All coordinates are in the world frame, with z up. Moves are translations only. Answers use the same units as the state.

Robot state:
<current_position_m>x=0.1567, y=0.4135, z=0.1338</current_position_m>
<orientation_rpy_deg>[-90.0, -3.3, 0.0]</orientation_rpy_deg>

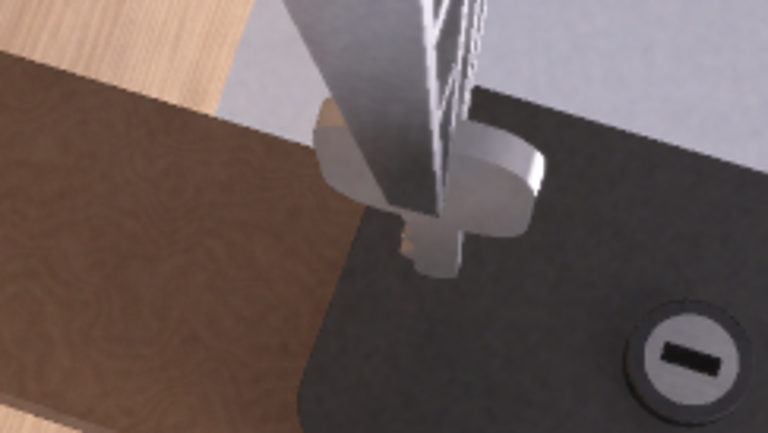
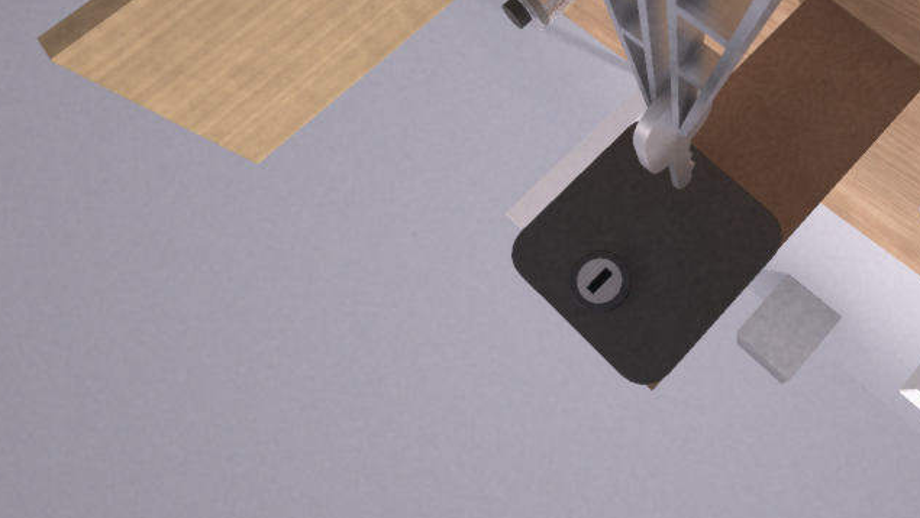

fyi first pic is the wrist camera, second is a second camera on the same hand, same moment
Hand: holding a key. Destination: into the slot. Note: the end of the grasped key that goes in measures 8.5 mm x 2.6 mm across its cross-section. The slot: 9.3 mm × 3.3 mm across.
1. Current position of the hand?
x=0.1567, y=0.4135, z=0.1338
